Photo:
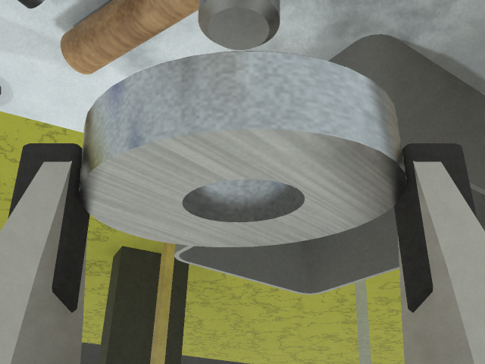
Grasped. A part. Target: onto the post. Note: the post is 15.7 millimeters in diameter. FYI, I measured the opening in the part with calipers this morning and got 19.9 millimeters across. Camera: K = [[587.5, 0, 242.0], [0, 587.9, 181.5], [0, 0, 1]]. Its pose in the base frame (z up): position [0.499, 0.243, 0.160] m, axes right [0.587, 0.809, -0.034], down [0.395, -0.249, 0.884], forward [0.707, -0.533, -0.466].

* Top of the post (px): [238, 29]
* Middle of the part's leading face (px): [241, 138]
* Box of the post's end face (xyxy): [208, 7, 269, 50]
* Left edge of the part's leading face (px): [88, 141]
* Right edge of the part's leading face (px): [390, 136]
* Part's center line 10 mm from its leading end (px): [243, 193]
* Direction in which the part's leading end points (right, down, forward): [-0.03, -0.92, 0.38]
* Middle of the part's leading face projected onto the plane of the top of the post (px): [245, 30]
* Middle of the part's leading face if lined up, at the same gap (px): [233, 138]
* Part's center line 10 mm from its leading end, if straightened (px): [239, 191]
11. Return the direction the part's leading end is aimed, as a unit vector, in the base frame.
[-0.12, 0.00, -0.99]
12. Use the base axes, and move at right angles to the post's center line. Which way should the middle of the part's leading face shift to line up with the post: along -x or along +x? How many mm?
-x, 1 mm
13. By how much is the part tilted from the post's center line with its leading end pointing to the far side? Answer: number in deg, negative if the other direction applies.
-5
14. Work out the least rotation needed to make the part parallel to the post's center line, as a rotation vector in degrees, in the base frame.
[0, -7, 0]
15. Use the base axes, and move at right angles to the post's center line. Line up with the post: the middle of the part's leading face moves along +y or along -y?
-y
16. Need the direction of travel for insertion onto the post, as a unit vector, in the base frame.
[0.00, 0.00, -1.00]
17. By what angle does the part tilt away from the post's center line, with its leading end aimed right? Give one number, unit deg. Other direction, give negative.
-4
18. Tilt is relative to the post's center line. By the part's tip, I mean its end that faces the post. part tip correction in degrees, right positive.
4
